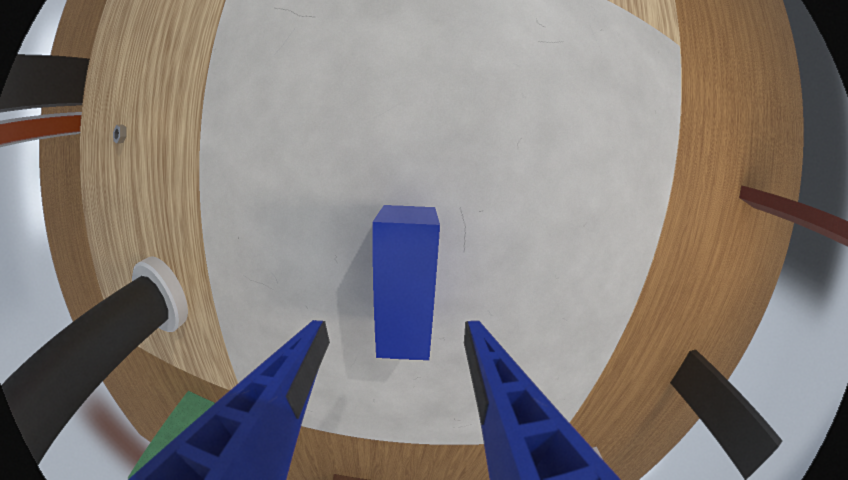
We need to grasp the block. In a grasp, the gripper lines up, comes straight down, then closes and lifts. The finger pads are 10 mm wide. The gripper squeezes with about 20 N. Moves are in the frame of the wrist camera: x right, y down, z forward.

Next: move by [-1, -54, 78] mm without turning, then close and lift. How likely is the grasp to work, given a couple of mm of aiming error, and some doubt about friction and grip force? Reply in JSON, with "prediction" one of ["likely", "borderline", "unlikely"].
{"prediction": "borderline"}
